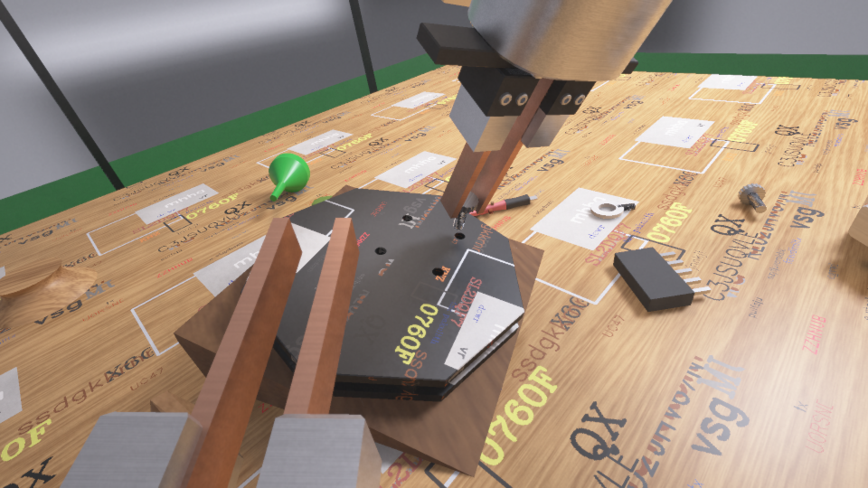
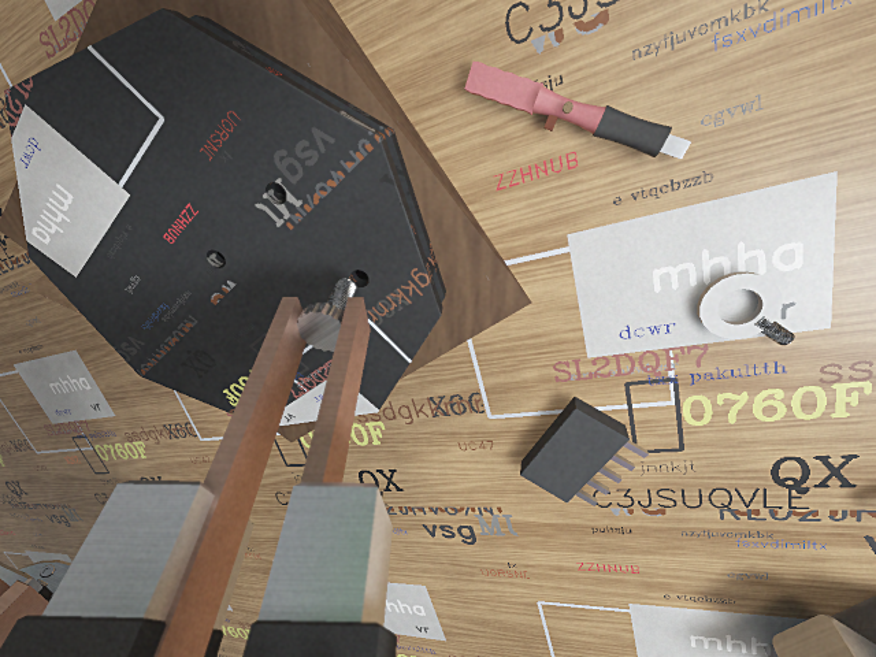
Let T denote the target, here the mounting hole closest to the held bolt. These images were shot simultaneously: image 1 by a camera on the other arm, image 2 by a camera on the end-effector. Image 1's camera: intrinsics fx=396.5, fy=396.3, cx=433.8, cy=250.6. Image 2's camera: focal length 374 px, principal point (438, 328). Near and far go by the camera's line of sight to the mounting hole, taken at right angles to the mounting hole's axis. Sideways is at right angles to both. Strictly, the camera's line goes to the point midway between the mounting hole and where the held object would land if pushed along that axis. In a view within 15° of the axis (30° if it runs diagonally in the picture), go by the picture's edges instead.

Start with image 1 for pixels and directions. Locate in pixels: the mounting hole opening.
(459, 235)
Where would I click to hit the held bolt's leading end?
(457, 226)
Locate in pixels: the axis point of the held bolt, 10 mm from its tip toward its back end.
(461, 214)
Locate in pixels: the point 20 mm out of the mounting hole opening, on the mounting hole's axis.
(465, 208)
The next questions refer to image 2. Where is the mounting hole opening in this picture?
(359, 278)
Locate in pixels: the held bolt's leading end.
(346, 285)
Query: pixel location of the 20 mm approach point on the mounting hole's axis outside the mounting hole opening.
(339, 310)
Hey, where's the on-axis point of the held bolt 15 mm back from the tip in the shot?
(330, 316)
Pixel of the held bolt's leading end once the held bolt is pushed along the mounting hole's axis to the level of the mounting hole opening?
(353, 276)
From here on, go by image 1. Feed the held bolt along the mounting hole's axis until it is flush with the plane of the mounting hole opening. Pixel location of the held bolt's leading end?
(456, 235)
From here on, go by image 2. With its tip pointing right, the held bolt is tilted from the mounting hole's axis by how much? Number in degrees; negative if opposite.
-4
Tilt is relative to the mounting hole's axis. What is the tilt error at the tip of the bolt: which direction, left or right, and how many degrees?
Left, 4°
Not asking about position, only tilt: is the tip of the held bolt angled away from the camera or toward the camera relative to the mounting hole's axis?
toward
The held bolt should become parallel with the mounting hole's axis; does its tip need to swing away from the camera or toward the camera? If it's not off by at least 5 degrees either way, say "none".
away
